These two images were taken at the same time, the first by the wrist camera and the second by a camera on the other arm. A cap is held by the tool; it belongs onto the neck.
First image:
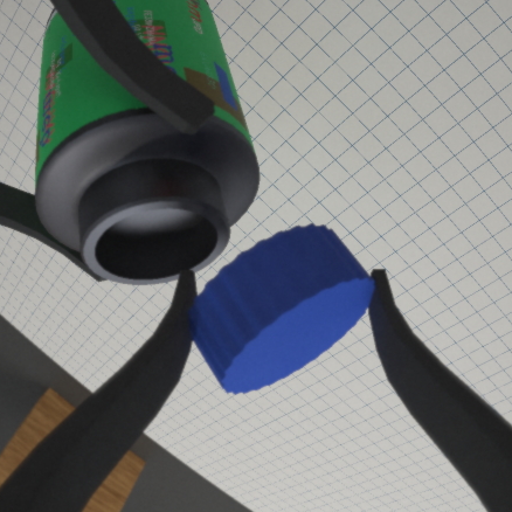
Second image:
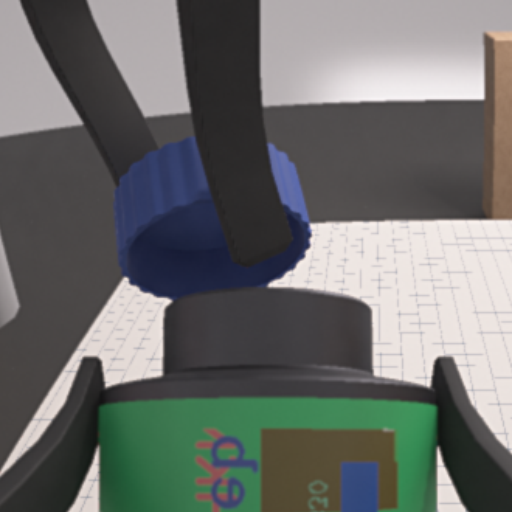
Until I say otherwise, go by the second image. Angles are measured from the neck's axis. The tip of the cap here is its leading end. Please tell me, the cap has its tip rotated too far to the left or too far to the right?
Too far to the right.

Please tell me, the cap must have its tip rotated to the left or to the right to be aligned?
To the left.

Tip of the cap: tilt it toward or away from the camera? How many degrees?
Away, 16°

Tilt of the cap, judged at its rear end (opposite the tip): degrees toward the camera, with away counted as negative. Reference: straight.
-16°

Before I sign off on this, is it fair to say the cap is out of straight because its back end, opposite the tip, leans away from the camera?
Yes

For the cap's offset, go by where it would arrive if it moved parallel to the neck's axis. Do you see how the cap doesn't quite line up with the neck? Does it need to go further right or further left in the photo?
It needs to go further right.

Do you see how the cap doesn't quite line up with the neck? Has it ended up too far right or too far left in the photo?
It's ended up too far left.

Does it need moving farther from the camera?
No.
